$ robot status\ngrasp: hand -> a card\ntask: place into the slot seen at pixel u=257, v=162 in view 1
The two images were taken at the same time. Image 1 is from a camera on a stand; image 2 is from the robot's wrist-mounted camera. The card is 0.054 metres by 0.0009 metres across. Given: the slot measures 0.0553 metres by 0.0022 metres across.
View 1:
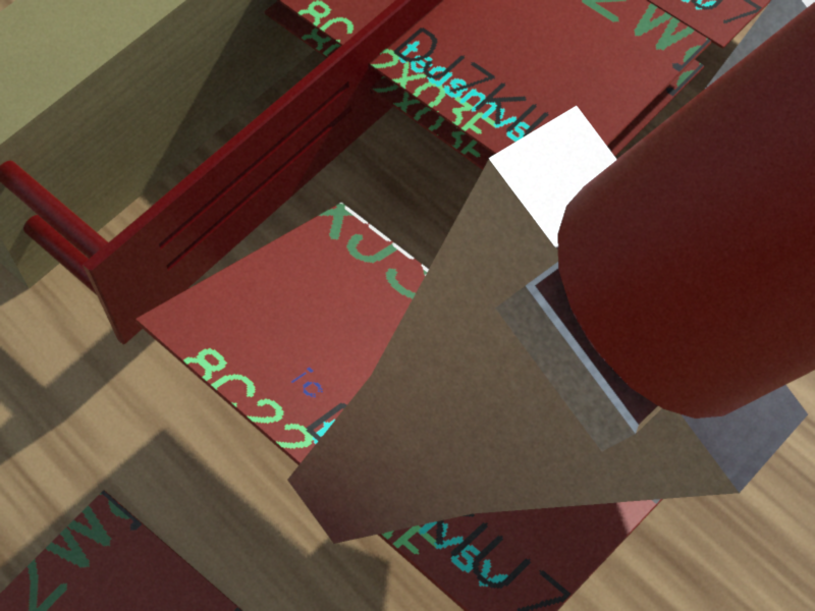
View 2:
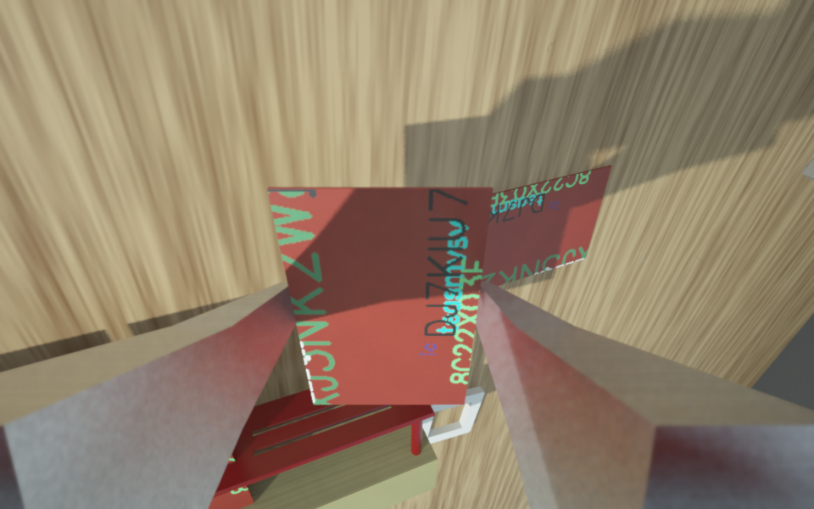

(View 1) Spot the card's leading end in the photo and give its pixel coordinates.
(245, 257)
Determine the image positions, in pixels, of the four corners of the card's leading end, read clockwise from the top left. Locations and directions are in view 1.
(141, 314), (336, 204), (335, 207), (140, 318)
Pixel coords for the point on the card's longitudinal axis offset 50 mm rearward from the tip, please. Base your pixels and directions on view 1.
(445, 421)
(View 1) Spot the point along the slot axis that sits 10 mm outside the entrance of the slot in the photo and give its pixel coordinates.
(291, 188)
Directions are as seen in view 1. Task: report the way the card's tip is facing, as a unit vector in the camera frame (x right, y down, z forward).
[-0.74, -0.58, 0.33]
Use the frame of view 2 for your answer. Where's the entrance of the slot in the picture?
(326, 428)
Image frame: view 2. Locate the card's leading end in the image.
(389, 404)
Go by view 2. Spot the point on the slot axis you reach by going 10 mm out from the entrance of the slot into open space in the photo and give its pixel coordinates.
(323, 413)
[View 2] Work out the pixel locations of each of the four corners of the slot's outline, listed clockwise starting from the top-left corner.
(254, 450), (390, 403), (391, 407), (254, 455)
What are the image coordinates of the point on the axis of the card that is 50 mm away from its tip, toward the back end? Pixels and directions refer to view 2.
(384, 299)
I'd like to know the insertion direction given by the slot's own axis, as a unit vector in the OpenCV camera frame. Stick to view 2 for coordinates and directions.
[0.00, 0.81, 0.59]
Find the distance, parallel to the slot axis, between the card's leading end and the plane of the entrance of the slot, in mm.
22 mm
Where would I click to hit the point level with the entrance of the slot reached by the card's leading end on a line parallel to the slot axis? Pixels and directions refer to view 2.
(390, 437)
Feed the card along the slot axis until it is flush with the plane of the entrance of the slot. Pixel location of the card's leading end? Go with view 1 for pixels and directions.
(167, 194)
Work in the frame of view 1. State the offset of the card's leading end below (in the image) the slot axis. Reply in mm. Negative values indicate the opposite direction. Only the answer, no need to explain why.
16
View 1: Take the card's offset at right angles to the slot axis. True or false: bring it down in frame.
False
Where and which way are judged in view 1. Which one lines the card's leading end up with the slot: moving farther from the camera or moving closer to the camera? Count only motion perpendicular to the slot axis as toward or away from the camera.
farther
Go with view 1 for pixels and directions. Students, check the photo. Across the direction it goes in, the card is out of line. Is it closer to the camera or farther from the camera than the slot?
Closer
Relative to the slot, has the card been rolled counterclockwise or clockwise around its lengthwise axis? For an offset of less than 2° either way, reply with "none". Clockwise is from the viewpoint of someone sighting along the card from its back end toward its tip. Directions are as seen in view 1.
clockwise
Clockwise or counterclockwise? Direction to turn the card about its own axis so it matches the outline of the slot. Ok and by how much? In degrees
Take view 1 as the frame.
counterclockwise, 22.0°
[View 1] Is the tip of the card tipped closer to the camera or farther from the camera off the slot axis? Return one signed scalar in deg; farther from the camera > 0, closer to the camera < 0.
-0.5
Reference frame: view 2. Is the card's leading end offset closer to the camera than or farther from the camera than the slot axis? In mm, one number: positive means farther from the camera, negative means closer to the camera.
-9
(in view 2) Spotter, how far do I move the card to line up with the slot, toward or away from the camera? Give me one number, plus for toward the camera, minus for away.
-9 mm
